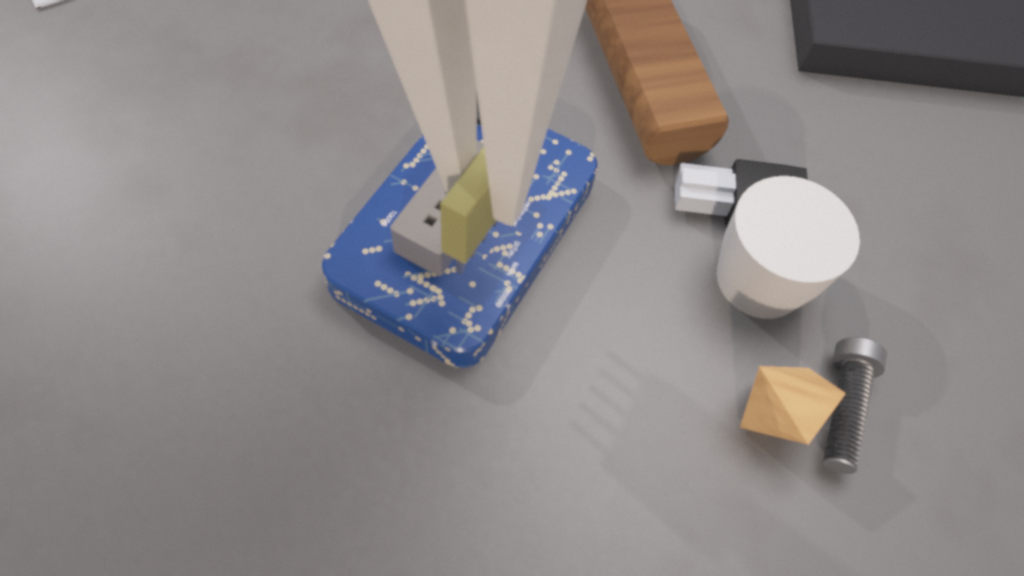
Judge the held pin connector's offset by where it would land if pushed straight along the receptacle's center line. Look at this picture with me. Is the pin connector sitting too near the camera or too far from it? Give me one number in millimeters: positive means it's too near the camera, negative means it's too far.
+18.1 mm
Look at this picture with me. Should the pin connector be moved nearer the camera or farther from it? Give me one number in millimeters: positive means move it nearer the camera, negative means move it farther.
-18.1 mm
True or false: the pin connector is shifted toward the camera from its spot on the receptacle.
True
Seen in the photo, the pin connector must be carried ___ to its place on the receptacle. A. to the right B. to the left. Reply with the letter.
B
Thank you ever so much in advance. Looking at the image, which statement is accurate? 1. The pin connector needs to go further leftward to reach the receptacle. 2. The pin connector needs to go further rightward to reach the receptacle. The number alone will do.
1
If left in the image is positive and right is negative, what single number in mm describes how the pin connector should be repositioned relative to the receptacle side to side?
+7.8 mm
